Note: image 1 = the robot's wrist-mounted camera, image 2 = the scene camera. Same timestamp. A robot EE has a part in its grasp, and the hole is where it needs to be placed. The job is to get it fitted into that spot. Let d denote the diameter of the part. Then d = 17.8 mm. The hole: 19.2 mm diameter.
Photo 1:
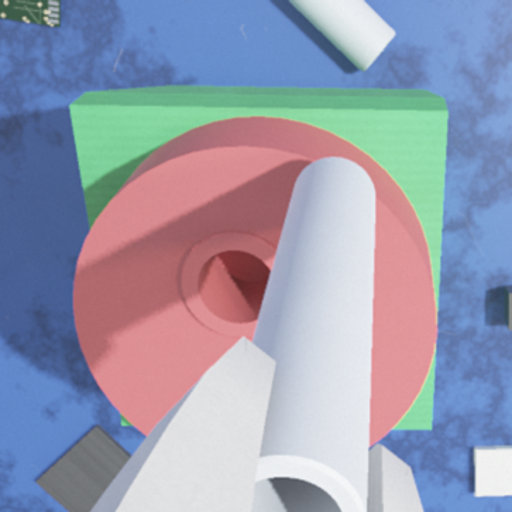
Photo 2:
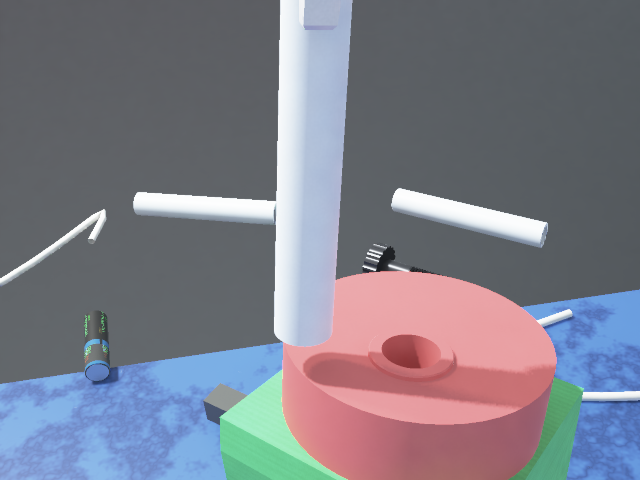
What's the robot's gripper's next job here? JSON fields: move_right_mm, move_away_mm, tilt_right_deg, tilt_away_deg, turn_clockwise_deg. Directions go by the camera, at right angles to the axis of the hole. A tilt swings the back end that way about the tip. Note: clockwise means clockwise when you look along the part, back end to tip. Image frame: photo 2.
{"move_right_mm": 34.2, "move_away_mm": 10.6, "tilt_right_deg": 0, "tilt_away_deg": 0, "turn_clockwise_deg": 0}

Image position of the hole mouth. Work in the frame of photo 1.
(237, 287)

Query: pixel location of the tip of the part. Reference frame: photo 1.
(334, 198)

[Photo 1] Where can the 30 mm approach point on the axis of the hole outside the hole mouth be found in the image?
(217, 344)

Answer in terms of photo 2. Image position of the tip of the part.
(303, 330)

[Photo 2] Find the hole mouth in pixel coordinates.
(411, 350)

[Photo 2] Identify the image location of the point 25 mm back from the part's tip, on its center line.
(306, 257)

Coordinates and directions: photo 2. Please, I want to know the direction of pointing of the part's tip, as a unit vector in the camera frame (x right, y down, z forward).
[-0.05, 0.89, 0.45]

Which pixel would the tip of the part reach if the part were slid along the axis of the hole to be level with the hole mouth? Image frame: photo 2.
(301, 360)

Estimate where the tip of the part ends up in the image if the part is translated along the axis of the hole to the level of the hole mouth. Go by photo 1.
(336, 182)
